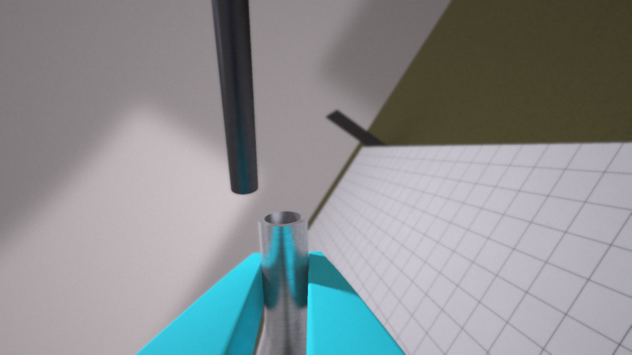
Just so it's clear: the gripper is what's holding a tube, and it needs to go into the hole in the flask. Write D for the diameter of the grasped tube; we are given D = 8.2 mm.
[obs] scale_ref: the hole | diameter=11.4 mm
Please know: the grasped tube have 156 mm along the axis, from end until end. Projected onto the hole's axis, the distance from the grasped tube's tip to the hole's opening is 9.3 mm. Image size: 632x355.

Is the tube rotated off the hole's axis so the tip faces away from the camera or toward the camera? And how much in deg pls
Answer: away, 16°
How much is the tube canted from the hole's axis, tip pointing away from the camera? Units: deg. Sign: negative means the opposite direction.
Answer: 16
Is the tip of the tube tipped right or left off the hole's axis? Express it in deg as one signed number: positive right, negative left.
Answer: -1
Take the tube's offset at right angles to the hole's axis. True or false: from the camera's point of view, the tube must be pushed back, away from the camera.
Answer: False
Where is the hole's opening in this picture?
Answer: (283, 217)
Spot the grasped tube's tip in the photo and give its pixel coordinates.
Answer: (244, 187)
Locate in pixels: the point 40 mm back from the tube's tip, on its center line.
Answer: (233, 41)
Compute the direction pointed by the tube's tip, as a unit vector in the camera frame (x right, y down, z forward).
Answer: [-0.05, 0.90, 0.44]
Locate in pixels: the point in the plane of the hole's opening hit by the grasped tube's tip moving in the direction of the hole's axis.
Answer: (247, 216)
